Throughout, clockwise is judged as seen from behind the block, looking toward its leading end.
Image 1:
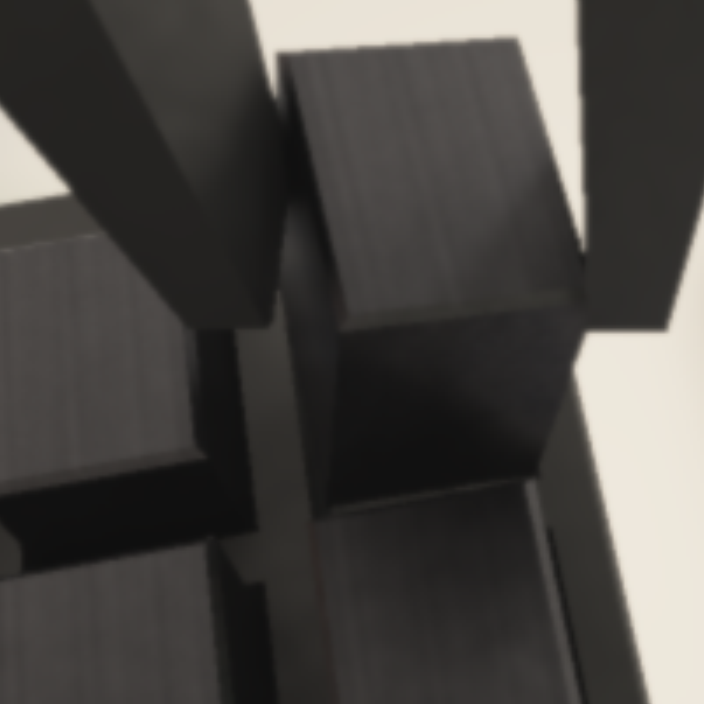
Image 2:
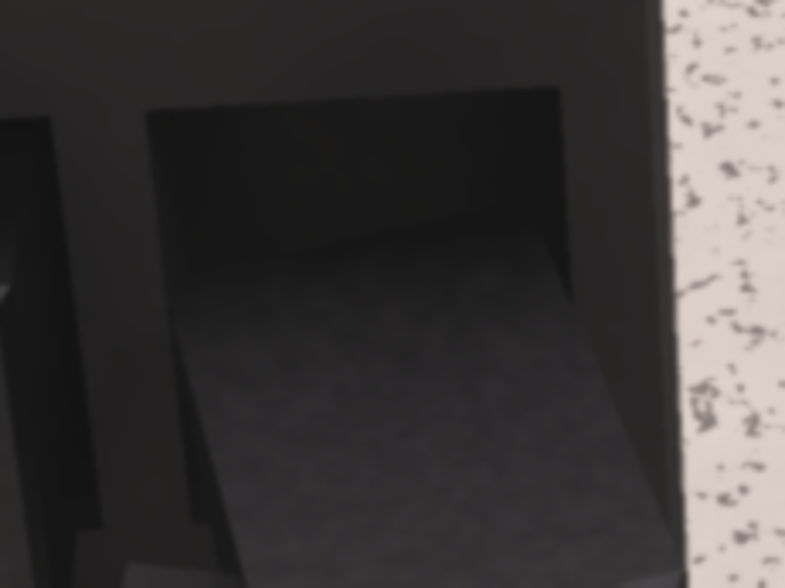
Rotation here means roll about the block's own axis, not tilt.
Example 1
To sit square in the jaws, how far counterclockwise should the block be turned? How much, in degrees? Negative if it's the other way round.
-16.1
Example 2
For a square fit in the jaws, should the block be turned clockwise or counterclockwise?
Clockwise
